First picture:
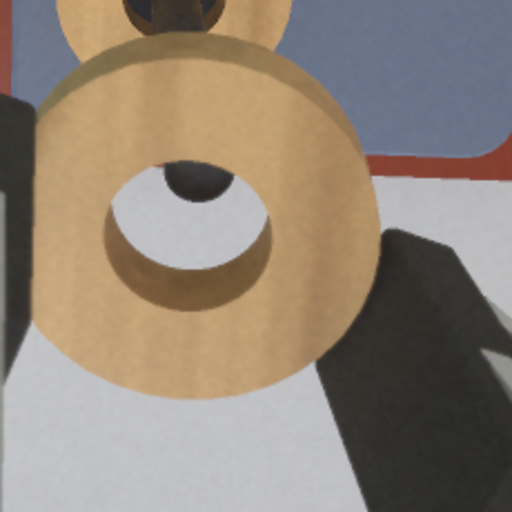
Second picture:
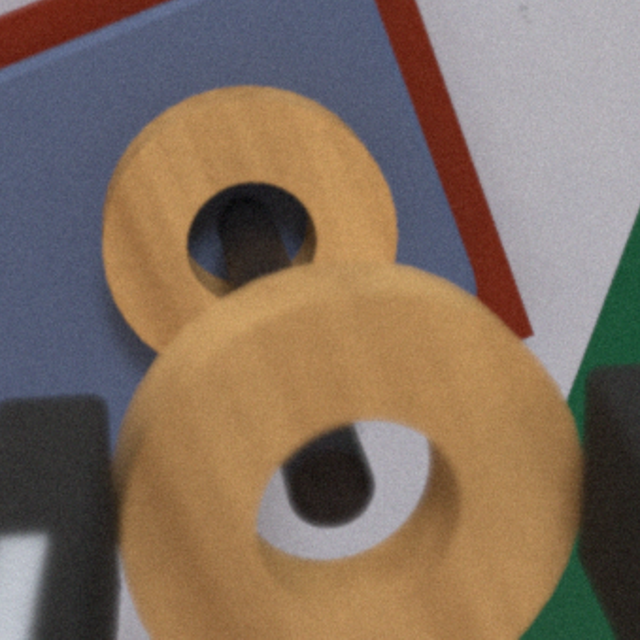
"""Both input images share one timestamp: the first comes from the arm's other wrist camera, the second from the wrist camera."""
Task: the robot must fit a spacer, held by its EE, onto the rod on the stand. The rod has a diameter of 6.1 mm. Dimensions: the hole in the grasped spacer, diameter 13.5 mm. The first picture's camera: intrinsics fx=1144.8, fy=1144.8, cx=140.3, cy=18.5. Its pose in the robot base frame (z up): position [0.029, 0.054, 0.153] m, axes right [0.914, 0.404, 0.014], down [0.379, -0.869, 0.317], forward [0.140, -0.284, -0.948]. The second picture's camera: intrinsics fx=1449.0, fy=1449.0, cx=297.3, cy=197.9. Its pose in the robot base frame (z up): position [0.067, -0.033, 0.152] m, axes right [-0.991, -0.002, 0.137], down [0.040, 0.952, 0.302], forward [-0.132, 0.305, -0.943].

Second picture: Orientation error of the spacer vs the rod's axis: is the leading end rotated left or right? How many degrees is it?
Left, 5.0°

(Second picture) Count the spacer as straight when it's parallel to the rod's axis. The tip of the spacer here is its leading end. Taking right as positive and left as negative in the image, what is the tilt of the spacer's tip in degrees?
-5.0°

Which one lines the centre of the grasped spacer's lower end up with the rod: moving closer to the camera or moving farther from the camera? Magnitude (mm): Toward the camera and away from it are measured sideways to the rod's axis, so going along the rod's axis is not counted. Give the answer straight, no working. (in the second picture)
Farther, 2.1 mm

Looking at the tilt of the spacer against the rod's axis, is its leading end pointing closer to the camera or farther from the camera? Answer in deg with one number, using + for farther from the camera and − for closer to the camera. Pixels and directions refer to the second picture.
0.1
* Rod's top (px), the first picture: [199, 170]
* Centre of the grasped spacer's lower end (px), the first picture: [190, 199]
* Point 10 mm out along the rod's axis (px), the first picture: [207, 227]
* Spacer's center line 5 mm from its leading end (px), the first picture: [188, 227]
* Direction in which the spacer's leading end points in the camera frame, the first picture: [0.07, -0.31, 0.95]
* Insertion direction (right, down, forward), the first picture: [-0.01, -0.32, 0.95]
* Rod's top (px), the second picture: [331, 489]
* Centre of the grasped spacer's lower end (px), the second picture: [334, 470]
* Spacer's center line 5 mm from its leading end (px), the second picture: [353, 505]
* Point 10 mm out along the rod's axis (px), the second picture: [356, 567]
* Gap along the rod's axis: 1.4 mm
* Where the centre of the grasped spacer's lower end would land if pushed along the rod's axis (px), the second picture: [331, 460]
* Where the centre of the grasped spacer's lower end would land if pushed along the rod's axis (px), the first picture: [189, 191]
